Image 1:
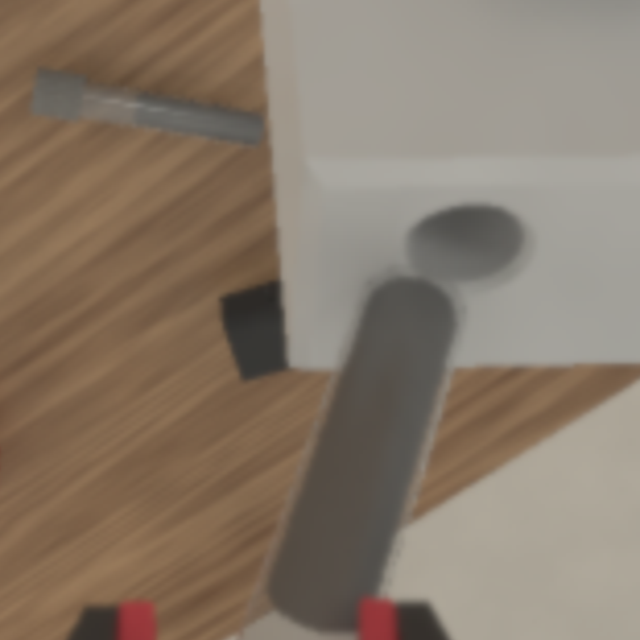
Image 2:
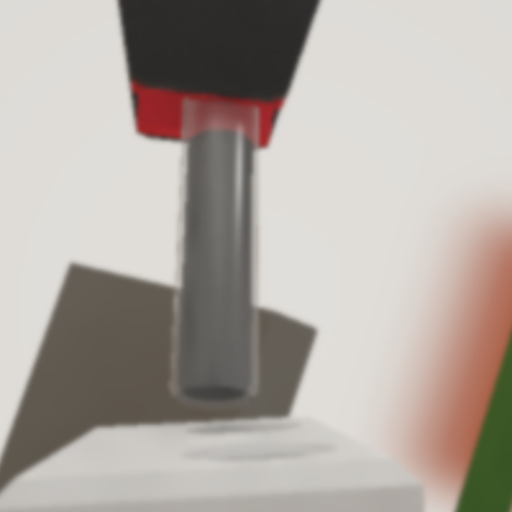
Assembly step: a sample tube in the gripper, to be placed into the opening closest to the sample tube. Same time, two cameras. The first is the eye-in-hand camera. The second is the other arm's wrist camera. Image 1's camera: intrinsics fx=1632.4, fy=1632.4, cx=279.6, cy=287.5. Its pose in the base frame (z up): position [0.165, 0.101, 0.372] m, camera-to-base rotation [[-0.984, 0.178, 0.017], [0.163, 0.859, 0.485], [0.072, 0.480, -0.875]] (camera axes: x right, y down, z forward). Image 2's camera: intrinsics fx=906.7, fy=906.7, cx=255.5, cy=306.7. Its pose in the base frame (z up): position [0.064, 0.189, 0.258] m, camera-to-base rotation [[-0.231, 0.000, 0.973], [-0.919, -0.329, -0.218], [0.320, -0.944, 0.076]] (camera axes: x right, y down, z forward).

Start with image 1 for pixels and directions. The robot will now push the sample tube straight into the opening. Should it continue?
No. Tilt the sample tube's back end 18 degrees to the right and 9 degrees away from the viewer, pivoting on its tip. Shift the sample tube 5 mm to the right and 2 mm toward the viewer. Then push it straight in.
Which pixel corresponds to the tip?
(416, 301)
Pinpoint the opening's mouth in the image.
(465, 251)
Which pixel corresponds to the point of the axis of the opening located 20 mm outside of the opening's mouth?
(500, 452)
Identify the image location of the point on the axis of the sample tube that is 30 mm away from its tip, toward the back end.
(321, 592)
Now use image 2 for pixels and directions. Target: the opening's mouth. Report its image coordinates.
(243, 427)
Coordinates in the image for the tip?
(213, 398)
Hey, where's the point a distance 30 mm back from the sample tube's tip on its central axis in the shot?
(220, 153)
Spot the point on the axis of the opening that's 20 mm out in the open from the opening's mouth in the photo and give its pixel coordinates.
(233, 228)
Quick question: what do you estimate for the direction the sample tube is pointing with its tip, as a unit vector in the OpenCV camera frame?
[-0.01, 0.92, -0.40]
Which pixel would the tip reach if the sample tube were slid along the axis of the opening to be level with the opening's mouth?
(215, 426)
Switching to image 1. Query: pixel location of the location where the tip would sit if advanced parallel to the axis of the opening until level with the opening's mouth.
(412, 274)
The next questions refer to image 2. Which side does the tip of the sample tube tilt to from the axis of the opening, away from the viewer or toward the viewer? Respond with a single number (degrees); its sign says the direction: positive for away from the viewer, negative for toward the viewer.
-20
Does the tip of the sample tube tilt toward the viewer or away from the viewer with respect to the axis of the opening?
toward
